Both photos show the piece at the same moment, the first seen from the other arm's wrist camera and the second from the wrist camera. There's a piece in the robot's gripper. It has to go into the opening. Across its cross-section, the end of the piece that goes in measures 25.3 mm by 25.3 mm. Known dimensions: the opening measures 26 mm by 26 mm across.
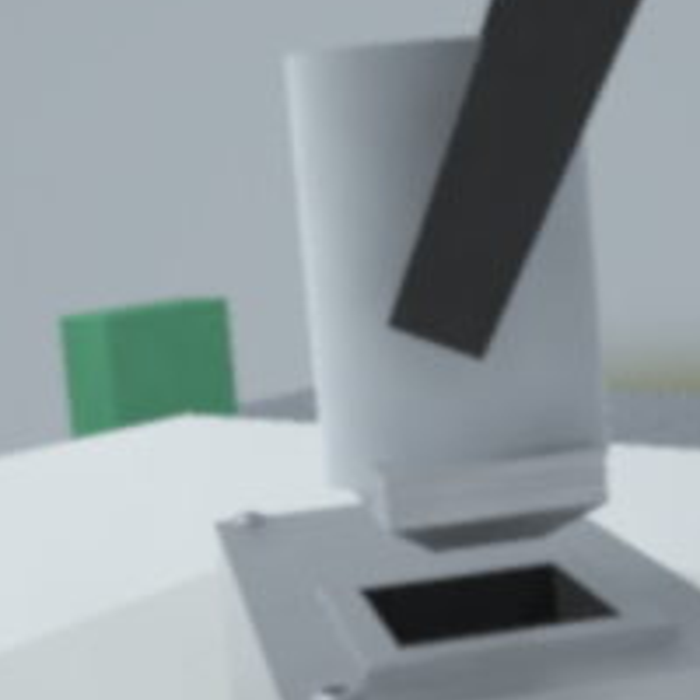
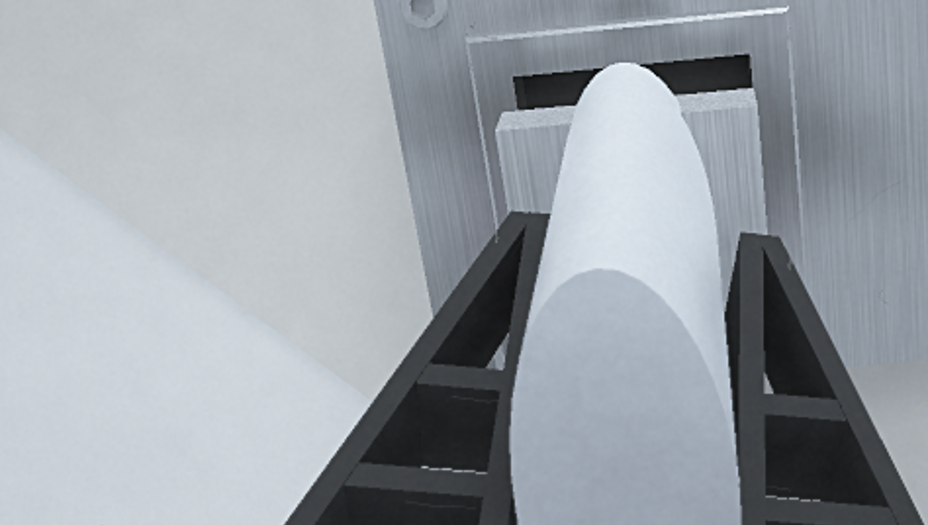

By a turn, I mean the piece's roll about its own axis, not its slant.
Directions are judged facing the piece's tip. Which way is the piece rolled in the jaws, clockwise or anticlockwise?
Clockwise
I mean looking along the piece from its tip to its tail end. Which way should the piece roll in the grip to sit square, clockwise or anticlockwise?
Anticlockwise
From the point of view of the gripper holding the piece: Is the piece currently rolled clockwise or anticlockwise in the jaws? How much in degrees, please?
Anticlockwise, 11.6°
